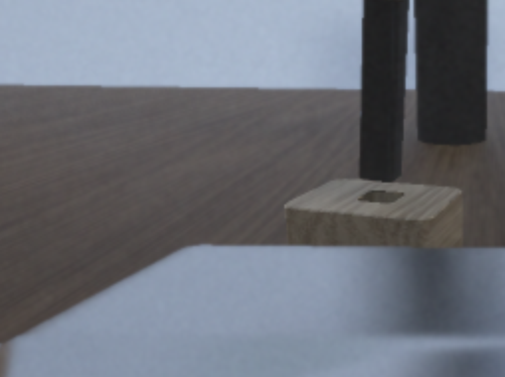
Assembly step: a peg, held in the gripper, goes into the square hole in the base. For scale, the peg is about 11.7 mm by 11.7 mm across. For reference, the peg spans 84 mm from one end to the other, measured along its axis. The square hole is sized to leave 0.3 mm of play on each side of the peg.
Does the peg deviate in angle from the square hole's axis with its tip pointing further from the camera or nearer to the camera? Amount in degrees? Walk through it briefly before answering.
If it were straight, the peg would be seen about 76° from end-on
It's seen about 72° from end-on
Its back end leans 76 - 72 = 4° nearer to the camera, so its tip points further from the camera
So: further, 4 deg
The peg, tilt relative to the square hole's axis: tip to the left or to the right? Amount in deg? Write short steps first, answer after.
Tip at (380, 175)
50 mm back along its center line: (385, 19)
If it were straight, that would be at (373, 18)
The difference has a component of 12.3 px to the right
At about 3.35 px/mm, that's 12.3 / 3.35 = 3.7 mm
Its back end leans asin(3.7 / 50) = 4° that way, so its tip points to the left
So: left, 4 deg
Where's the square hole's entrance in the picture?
(381, 196)
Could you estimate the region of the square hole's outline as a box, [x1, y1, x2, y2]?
[354, 190, 406, 203]
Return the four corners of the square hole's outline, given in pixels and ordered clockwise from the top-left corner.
(354, 200), (371, 190), (406, 193), (391, 203)
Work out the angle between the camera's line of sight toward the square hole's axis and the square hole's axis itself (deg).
74 deg
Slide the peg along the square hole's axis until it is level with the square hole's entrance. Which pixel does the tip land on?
(381, 191)
